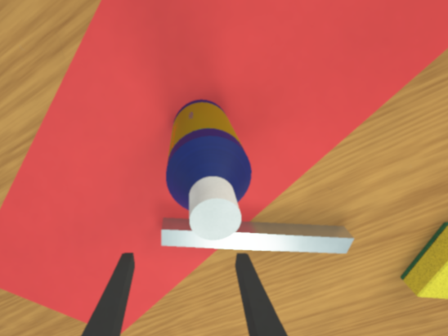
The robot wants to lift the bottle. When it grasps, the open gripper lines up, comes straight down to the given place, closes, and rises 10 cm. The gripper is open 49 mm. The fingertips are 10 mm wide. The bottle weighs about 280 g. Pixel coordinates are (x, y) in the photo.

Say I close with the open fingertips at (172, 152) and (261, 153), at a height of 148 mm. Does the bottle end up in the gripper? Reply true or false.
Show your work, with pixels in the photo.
Way in: clear.
Between the pads: nothing. They close 10 mm to the side of it.
Answer: false
